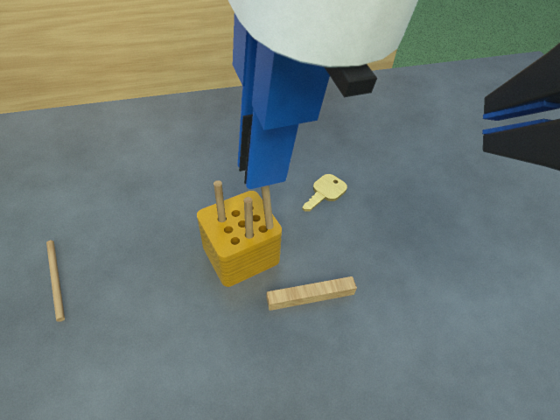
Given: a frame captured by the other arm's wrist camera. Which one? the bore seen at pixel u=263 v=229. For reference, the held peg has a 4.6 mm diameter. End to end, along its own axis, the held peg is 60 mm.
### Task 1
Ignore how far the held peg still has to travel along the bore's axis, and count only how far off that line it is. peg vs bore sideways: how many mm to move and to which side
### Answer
3.9 mm, left
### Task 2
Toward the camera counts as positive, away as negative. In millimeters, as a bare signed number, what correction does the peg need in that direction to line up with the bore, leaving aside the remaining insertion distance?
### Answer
1.6
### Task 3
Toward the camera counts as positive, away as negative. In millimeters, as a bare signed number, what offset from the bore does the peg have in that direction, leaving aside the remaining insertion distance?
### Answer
-1.6
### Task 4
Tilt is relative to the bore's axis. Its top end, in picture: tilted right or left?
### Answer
left
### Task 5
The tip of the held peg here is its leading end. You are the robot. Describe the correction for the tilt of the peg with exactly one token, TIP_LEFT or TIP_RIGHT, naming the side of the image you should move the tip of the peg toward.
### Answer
TIP_LEFT
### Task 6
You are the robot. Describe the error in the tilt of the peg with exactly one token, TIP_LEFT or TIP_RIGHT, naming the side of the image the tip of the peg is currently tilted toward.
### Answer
TIP_RIGHT
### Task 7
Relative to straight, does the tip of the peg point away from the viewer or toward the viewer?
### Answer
toward
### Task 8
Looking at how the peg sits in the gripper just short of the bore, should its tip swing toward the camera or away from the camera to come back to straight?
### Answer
Its tip should swing 6° away from the camera.
